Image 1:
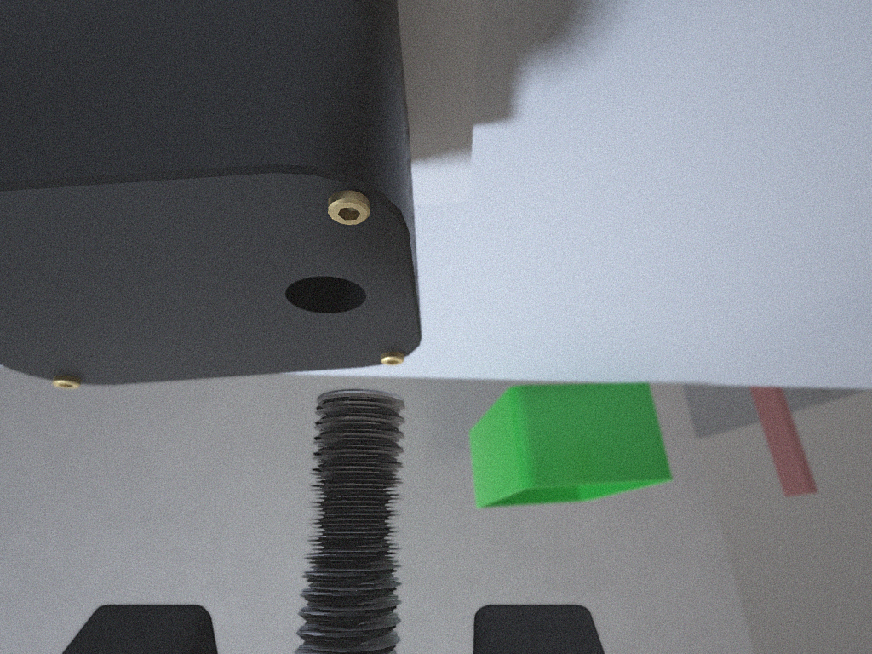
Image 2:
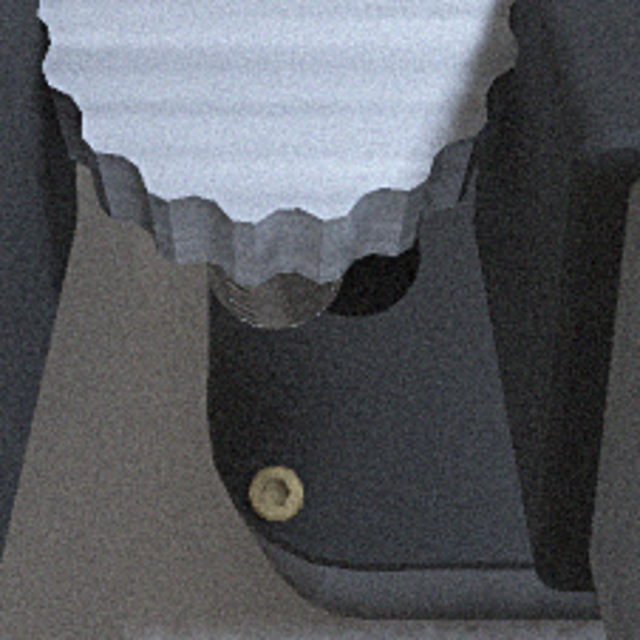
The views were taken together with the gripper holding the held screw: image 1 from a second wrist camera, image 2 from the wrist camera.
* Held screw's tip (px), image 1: x=361, y=398
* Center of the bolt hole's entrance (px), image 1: x=326, y=296
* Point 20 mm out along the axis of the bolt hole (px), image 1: x=323, y=448
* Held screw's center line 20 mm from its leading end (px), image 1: x=350, y=602
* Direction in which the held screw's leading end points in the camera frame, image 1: [0.00, -0.94, 0.34]
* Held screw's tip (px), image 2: x=276, y=263
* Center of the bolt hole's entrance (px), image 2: x=355, y=253
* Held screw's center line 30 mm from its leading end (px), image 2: x=277, y=86
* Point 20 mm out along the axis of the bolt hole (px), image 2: x=347, y=172
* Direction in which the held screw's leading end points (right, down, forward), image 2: [0.01, 0.46, 0.89]
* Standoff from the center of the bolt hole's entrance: 16 mm
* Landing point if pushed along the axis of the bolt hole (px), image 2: x=289, y=318
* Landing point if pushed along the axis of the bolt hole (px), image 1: x=360, y=273
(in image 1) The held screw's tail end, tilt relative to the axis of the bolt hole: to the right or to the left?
Left
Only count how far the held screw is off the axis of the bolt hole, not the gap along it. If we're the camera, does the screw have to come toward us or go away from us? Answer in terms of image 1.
away from us
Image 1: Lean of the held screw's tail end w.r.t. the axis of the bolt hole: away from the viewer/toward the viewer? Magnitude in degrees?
Away, 4°
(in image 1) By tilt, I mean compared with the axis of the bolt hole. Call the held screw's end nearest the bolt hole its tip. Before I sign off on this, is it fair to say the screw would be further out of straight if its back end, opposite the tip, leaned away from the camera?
Yes
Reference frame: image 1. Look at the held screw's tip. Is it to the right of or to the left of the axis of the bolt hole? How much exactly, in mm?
Right, 4 mm
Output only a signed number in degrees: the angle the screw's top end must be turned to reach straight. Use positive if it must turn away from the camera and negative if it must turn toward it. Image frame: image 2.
-2
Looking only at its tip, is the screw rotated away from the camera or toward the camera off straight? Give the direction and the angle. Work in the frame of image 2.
Toward the camera, 2°
